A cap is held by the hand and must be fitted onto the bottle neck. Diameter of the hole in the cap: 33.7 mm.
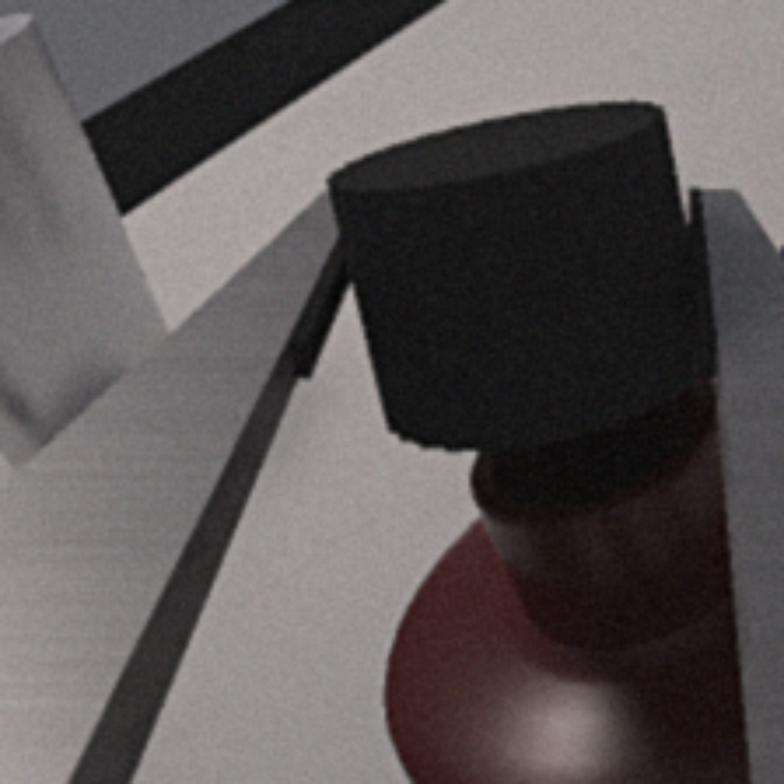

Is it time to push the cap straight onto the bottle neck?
No. Swing the cap's rear end 9.4° left and 9.7° closer to the camera, pivoting on its leading end. Move the cap 2 mm right. Then guide it straight on.
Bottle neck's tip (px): (593, 433)
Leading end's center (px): (548, 379)
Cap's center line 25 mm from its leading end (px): (503, 173)
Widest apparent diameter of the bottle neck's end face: 258 px
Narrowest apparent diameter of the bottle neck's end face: 139 px
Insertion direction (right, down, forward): [0.31, 0.87, 0.39]
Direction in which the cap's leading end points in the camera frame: [0.19, 0.96, 0.21]
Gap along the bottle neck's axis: 9 mm
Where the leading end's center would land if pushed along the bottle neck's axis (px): (573, 440)
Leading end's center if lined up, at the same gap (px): (568, 372)
